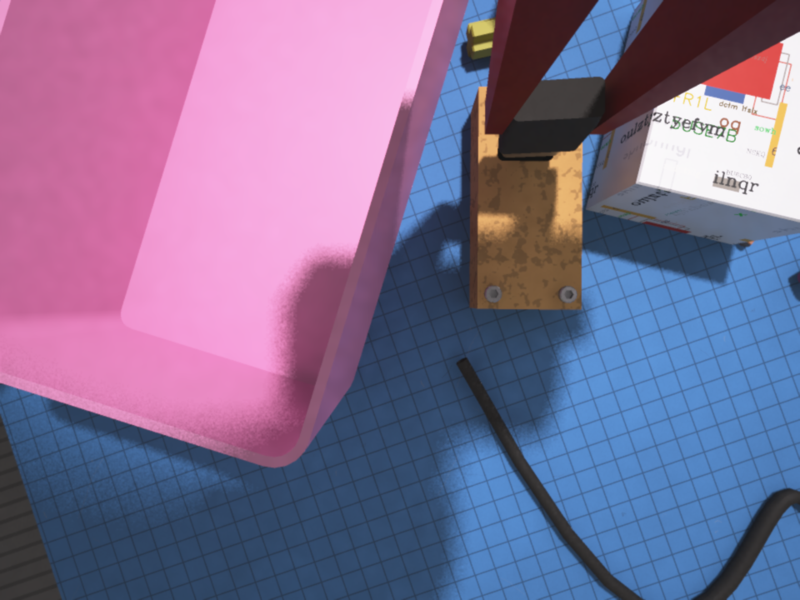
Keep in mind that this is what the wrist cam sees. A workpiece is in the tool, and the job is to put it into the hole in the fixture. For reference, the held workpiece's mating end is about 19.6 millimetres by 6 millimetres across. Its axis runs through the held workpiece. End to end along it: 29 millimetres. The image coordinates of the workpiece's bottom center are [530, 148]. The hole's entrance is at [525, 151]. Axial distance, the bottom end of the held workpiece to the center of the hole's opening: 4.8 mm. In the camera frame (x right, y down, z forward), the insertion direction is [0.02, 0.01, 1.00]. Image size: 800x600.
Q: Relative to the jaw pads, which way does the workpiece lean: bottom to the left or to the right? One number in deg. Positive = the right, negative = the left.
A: +6
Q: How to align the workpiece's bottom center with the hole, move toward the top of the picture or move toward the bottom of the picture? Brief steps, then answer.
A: Bottom at [530, 148], hole at [525, 151]
Gap along the axis ≈ 4.8 mm
Pushed straight in, it lands at [525, 154]
Its miss has a component of 2.5 px toward the bottom of the picture
Scale that way ≈ 2.72 px/mm
Offset = 2.5 / 2.72 = 0.9 mm
Answer: up
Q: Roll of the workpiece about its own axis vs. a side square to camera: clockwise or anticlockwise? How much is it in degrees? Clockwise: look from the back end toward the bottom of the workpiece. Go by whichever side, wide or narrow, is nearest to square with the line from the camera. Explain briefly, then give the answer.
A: Across its bottom, its midline runs from [501, 149] to [559, 147]
Square to the camera, that would run from [505, 136] to [556, 160]
So it's rolled about 29° anticlockwise
Answer: anticlockwise, 29 degrees
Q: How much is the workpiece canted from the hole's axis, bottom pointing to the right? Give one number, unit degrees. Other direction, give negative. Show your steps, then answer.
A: Bottom at [530, 148]
20 mm back along its center line: [547, 118]
If it were straight, that would be at [554, 117]
The difference has a component of 7.1 px to the left
At about 3.45 px/mm, that's 7.1 / 3.45 = 2.1 mm
Its back end leans asin(2.1 / 20) = 6° that way, so its bottom points to the right
Answer: +6
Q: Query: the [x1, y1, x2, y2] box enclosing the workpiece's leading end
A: [501, 138, 559, 158]
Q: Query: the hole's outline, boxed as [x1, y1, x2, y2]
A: [497, 142, 553, 161]
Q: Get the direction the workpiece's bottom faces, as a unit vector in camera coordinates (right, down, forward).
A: [0.12, 0.01, 0.99]
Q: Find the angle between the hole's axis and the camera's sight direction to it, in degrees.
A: 29 degrees
